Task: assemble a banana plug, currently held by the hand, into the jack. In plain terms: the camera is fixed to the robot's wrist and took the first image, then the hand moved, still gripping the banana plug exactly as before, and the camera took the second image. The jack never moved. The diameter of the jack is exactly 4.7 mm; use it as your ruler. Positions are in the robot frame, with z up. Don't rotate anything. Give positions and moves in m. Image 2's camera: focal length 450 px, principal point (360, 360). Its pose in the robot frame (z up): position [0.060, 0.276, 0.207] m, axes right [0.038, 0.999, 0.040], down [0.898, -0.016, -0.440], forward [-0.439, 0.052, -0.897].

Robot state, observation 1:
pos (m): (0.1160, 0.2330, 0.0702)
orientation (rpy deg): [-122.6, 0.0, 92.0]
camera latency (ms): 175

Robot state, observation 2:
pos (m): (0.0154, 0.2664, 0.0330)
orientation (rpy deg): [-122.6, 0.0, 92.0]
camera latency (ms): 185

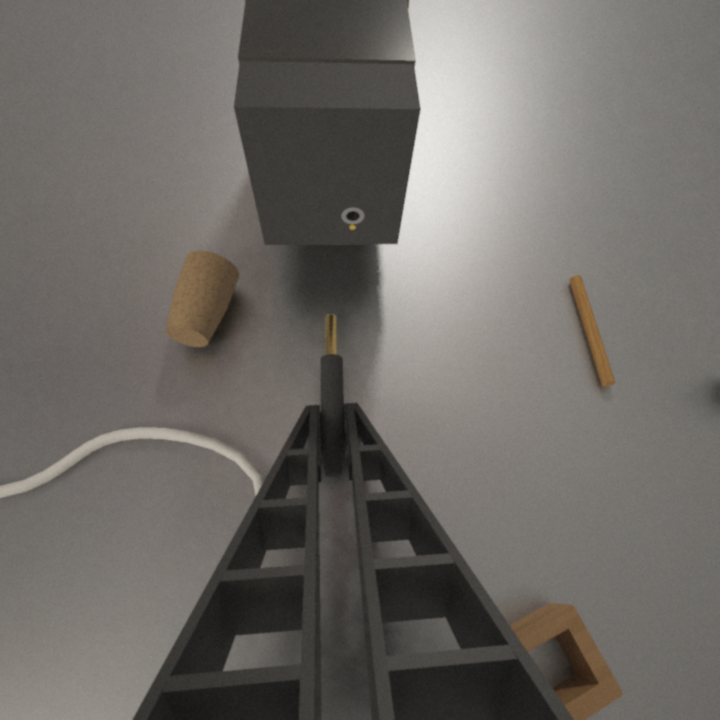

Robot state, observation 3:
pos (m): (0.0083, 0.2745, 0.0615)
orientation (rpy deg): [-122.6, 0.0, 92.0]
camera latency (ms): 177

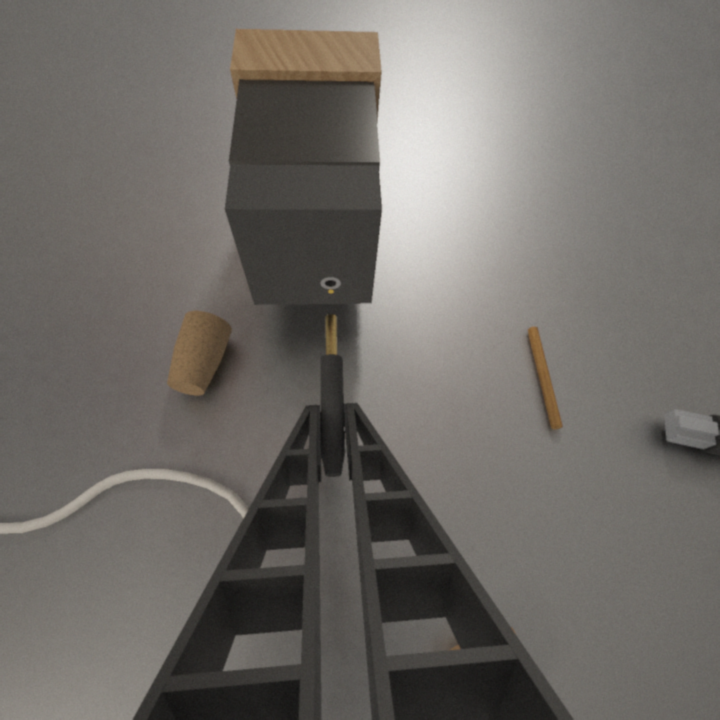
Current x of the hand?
0.0083 m
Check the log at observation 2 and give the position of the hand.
(0.0154, 0.2664, 0.0330)
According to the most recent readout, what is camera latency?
177 ms
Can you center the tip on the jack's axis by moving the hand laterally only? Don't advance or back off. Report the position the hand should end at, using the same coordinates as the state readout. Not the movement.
(0.0083, 0.2745, 0.0615)
